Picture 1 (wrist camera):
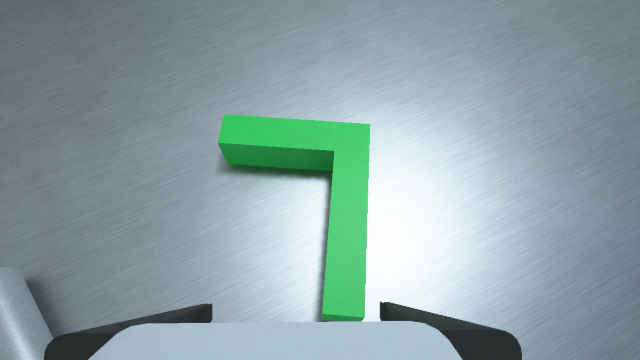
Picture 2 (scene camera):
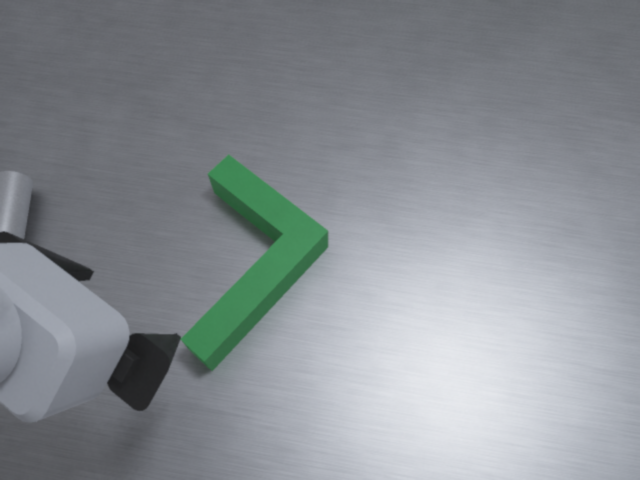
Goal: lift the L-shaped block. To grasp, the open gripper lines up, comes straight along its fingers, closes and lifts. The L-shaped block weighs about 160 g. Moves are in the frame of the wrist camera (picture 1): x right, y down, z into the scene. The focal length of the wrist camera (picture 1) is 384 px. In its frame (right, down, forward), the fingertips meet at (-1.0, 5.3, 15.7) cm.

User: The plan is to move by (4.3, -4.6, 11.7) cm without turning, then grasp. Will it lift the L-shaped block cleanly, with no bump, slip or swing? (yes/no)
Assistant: yes

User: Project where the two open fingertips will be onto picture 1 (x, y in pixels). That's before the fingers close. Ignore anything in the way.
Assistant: (319, 189) and (414, 188)

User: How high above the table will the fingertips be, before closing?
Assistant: 2.0 cm

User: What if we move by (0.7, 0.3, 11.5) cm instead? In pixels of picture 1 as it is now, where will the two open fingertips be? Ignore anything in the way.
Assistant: (268, 259) and (364, 258)

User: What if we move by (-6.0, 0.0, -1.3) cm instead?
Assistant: (41, 323) and (224, 321)

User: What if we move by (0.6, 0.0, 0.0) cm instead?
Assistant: (226, 311) and (393, 309)

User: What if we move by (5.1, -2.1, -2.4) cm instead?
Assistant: (341, 272) and (538, 270)

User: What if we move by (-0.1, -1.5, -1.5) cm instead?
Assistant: (198, 284) and (382, 282)

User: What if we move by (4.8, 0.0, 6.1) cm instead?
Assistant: (327, 274) and (447, 273)

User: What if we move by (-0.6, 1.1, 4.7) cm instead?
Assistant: (226, 301) and (355, 300)

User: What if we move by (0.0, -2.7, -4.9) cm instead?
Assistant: (164, 275) and (406, 273)
